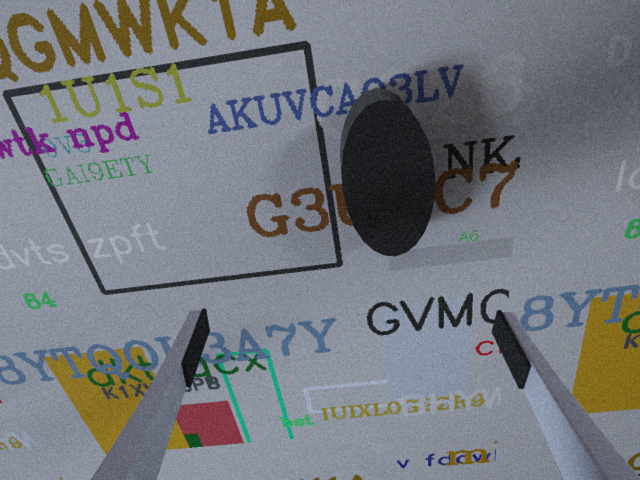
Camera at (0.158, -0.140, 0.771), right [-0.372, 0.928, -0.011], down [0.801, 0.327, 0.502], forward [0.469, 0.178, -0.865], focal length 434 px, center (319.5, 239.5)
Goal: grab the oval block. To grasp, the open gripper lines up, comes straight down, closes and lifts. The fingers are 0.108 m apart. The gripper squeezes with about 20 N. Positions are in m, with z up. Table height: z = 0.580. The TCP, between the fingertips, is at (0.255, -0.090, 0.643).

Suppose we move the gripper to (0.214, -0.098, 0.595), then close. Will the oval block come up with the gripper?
Yes.

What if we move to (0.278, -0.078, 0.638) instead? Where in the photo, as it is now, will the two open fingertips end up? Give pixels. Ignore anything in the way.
(224, 358) and (481, 360)

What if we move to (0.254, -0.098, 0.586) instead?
(220, 236) and (440, 237)
